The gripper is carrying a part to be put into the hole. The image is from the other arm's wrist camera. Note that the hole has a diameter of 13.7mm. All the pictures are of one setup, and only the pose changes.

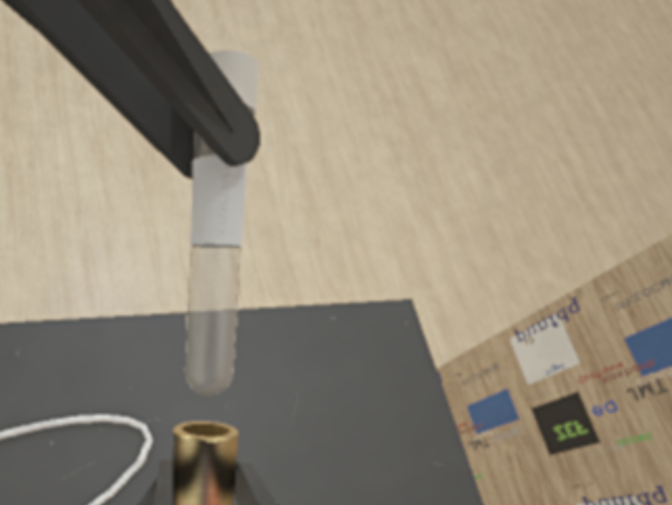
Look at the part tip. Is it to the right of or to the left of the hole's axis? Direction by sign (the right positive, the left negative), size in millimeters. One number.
0.0
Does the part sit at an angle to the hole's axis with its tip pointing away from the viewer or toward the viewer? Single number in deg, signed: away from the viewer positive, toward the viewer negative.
0
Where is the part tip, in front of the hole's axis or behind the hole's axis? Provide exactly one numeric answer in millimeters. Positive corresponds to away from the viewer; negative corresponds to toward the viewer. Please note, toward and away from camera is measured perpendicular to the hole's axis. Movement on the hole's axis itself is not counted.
0.0
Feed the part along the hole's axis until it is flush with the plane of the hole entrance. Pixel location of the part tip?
[206, 429]

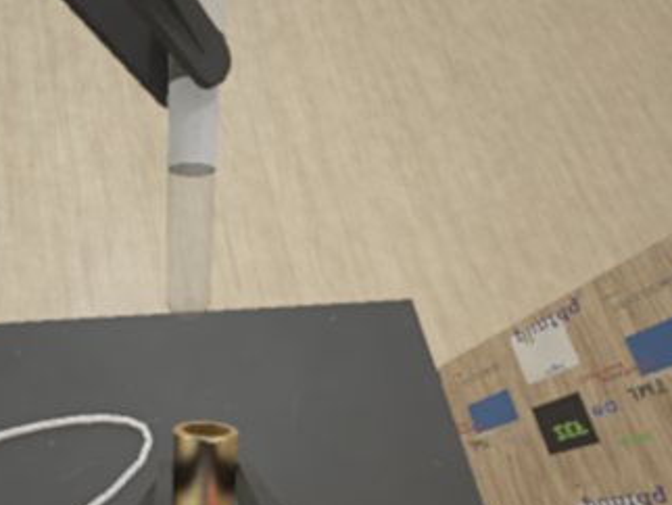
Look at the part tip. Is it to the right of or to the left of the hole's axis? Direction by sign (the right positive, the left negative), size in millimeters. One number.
-6.6
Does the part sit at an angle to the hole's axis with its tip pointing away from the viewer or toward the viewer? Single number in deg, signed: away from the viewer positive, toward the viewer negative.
-2
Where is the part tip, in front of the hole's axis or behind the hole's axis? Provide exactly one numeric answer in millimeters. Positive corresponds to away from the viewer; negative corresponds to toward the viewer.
8.6
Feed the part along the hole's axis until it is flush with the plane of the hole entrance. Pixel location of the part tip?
[183, 420]
